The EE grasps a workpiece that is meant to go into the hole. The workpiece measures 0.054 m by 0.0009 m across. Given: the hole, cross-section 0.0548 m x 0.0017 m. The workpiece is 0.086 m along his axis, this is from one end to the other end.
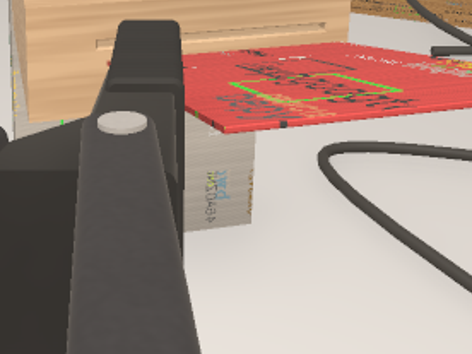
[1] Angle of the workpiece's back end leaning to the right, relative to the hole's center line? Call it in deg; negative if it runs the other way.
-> 1
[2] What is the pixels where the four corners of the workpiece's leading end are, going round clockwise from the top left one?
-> x=112, y=60, x=333, y=41, x=334, y=45, x=113, y=64
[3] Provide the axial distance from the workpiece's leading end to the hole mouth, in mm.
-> 9.0 mm
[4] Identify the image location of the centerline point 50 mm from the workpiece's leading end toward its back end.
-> x=317, y=77
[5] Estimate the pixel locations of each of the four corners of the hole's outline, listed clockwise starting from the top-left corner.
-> x=100, y=41, x=322, y=24, x=322, y=30, x=100, y=48
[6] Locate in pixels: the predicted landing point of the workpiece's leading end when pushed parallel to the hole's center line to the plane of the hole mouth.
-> x=215, y=37
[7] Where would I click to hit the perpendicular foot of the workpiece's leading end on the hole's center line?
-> x=226, y=51
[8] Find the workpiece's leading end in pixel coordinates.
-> x=226, y=52
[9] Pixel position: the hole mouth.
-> x=215, y=35
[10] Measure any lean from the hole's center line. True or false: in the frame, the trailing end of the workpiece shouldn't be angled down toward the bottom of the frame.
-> False
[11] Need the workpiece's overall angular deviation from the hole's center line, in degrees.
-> 19°
